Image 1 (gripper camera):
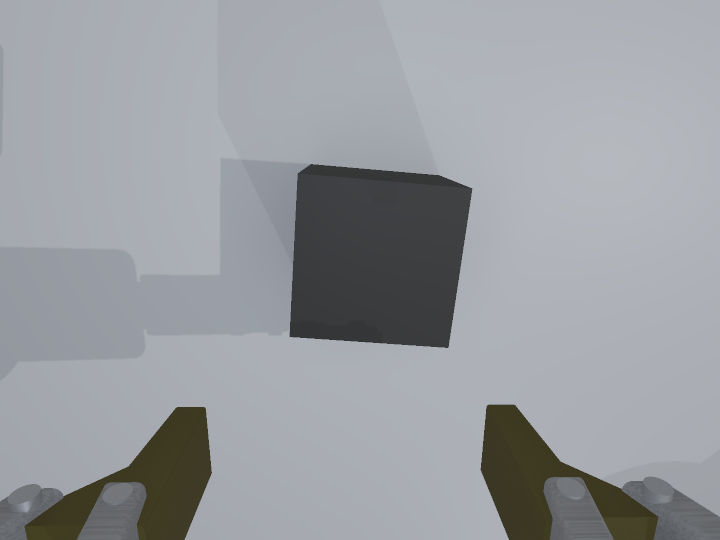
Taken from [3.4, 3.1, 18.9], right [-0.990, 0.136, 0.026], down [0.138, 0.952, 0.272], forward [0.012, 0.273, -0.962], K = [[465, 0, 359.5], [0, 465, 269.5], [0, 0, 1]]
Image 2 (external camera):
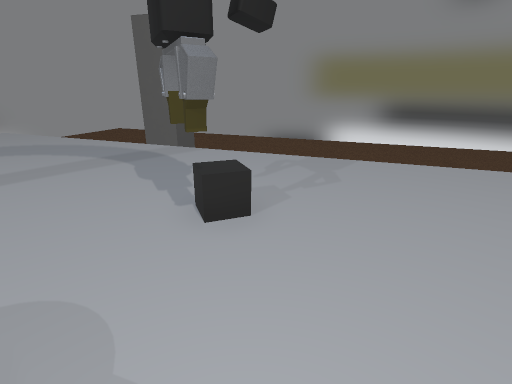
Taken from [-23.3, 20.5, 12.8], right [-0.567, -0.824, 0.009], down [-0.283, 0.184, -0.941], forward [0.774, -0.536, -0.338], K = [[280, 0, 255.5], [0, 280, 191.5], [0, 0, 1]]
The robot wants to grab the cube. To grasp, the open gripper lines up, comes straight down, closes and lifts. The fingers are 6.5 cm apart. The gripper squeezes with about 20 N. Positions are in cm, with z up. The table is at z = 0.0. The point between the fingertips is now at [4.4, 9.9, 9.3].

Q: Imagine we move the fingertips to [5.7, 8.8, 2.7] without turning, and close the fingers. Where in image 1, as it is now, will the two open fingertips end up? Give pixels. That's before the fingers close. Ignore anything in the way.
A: [218, 306] and [395, 306]

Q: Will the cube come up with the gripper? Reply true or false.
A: false
